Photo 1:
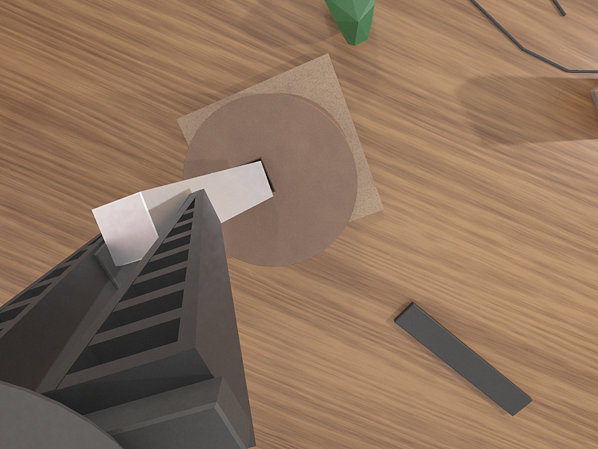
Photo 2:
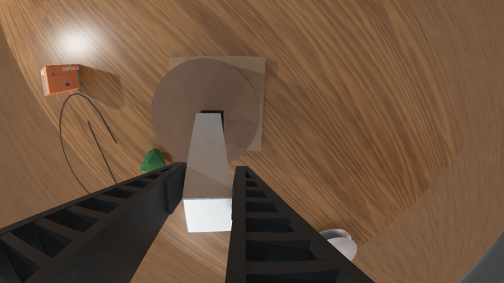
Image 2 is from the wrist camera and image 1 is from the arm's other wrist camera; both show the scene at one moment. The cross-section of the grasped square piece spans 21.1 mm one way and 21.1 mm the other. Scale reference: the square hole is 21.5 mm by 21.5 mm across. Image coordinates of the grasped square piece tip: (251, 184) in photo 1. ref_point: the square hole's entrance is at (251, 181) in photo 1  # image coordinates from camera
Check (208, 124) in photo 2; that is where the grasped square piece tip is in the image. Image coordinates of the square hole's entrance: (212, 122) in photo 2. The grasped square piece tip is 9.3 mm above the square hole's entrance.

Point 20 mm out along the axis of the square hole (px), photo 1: (244, 189)
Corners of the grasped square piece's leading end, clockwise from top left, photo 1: (230, 172), (260, 161), (272, 195), (242, 205)
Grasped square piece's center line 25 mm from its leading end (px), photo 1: (233, 190)
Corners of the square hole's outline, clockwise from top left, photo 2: (200, 110), (223, 110), (223, 133), (201, 133)
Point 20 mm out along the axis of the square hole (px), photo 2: (208, 127)
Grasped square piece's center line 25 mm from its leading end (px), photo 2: (208, 135)
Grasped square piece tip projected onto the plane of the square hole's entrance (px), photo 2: (210, 122)
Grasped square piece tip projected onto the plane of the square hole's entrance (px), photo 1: (253, 180)
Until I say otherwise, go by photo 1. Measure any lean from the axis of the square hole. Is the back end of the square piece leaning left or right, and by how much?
Left, 12°
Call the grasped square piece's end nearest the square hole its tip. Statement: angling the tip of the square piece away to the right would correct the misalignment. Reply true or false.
false
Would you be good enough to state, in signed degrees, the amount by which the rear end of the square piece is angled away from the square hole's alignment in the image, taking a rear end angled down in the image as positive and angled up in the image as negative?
-3°
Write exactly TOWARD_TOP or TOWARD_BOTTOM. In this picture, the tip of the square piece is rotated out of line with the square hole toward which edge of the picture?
TOWARD_BOTTOM
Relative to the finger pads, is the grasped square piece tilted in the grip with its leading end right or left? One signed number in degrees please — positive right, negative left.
10
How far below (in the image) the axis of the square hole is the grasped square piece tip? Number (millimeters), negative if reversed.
-0.6
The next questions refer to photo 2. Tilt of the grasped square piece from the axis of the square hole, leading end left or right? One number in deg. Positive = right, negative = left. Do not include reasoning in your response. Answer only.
-10
